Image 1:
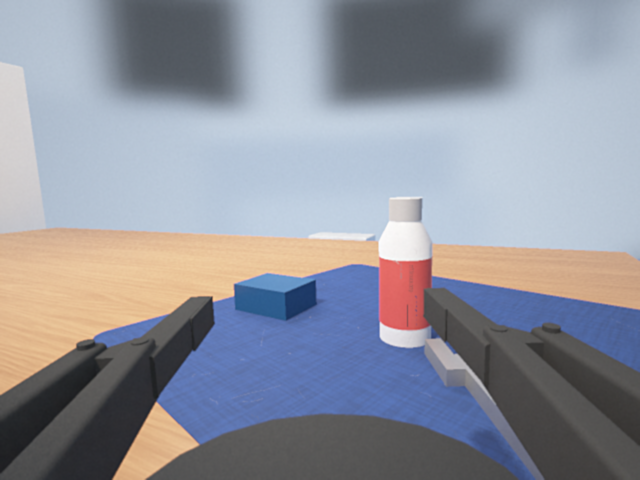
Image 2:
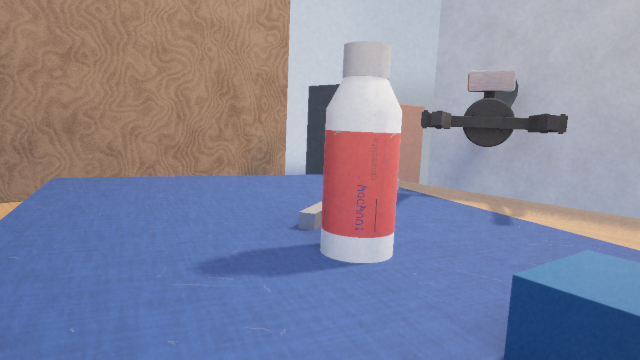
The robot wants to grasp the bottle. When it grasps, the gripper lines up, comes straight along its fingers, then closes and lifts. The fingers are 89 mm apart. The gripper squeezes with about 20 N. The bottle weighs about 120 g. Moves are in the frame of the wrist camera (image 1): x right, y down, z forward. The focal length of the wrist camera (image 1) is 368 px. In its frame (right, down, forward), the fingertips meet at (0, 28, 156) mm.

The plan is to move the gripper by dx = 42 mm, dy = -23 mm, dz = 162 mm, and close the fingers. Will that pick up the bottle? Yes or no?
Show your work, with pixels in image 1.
Open fingertips: (316, 247) and (418, 243)
Their height above the table: 86 mm
Way in: a finger hits the bottle at (424, 254).
Answer: No
